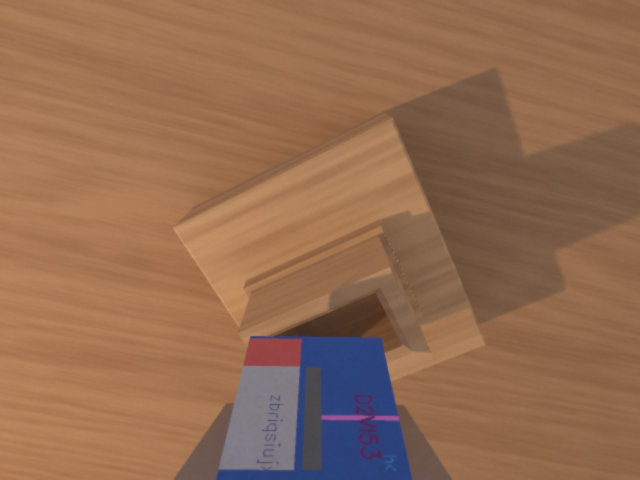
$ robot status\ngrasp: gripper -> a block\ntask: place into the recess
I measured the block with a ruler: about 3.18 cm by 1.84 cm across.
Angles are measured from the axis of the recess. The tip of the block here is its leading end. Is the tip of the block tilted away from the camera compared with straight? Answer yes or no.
no

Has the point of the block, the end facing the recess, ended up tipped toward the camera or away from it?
Toward the camera

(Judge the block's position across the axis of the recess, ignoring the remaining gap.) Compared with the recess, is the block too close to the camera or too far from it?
Too close

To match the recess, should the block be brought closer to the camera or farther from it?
Farther

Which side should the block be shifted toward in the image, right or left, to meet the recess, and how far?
Right, 6 mm

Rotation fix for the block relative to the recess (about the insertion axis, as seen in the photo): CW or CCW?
CCW
